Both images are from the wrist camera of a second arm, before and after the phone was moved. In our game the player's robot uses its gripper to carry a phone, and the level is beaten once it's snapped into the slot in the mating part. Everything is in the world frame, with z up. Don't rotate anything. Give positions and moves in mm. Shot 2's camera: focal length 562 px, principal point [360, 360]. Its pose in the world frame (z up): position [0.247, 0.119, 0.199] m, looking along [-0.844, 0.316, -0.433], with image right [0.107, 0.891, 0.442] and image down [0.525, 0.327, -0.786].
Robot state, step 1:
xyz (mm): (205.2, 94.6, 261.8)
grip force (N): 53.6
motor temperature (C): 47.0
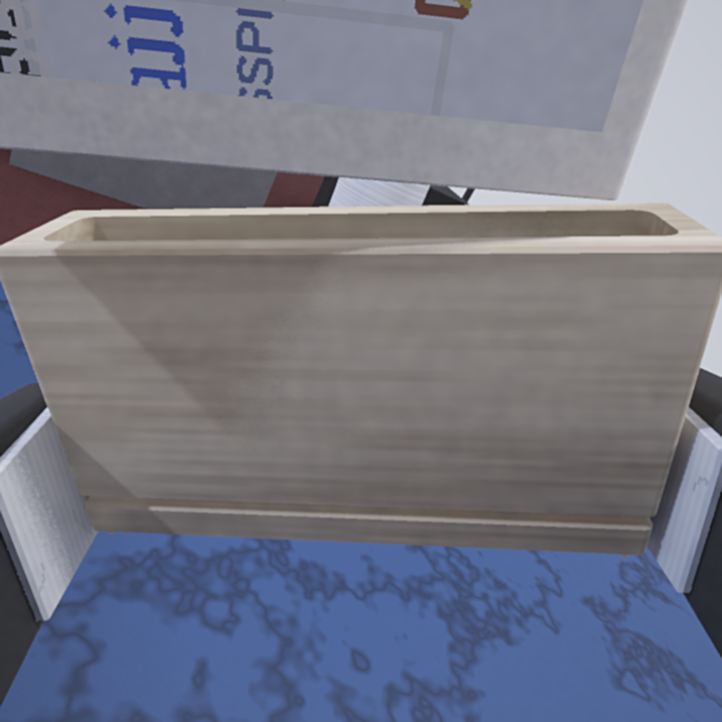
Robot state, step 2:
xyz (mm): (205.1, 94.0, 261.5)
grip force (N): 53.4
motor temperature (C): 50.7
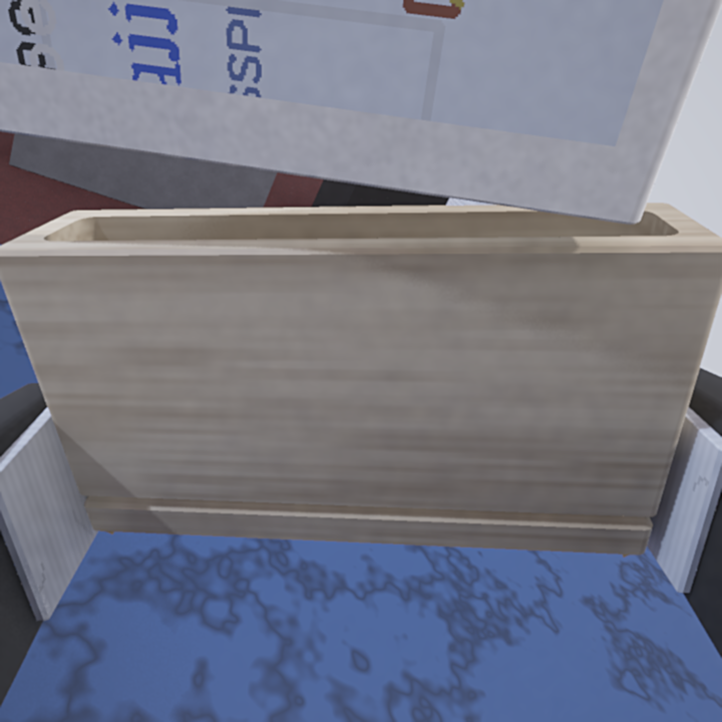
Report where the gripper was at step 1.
(205.2, 94.6, 261.8)

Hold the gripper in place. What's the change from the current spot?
(0.0, 0.0, 0.0)

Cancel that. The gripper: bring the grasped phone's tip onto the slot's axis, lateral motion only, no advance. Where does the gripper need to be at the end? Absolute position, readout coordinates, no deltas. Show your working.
Now at (205.1, 94.0, 261.5)
Move by (-3.8, 4.9, 2.4)
x: 205.1 - 3.8 = 201.3
y: 94.0 + 4.9 = 98.9
z: 261.5 + 2.4 = 263.9
So: (201.3, 98.9, 263.9)
